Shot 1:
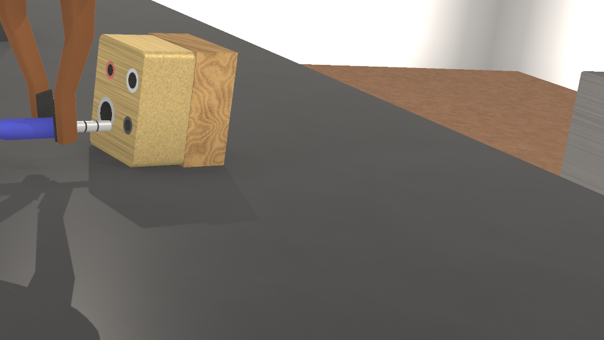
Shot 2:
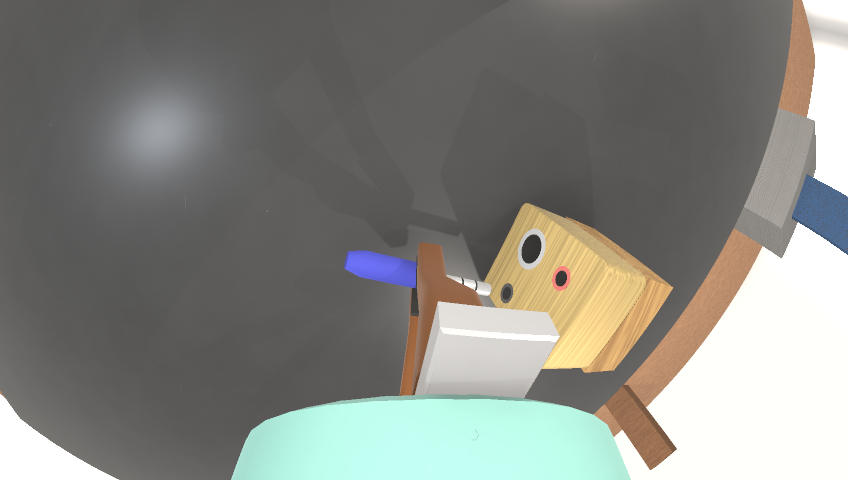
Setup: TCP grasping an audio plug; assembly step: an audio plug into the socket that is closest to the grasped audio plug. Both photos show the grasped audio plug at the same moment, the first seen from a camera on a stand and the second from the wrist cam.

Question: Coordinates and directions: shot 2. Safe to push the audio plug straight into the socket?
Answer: Yes. It's lined up and straight, so guide it straight in.
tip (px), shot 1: [110, 125]
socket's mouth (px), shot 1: [127, 125]
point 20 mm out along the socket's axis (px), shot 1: [96, 126]
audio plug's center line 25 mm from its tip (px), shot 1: [70, 127]
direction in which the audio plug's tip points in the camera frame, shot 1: [0.79, -0.06, 0.61]
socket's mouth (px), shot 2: [506, 293]
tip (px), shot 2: [489, 289]
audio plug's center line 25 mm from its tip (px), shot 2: [444, 281]
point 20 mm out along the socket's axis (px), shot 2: [474, 287]
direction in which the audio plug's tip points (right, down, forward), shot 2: [0.91, 0.23, 0.34]
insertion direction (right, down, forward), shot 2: [0.91, 0.23, 0.35]
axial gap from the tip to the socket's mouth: 11.4 mm
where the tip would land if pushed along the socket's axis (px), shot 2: [506, 293]
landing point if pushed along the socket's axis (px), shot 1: [127, 125]
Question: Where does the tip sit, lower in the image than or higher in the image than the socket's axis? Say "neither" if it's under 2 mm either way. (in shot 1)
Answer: neither
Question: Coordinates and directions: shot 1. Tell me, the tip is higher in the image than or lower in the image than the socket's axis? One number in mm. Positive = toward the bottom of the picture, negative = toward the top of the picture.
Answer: -0.2
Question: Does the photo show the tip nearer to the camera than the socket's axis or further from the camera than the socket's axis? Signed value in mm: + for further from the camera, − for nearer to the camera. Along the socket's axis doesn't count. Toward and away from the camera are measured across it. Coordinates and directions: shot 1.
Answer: 0.0
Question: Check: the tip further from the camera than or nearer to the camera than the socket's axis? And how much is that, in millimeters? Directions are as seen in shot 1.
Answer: 0.0 mm
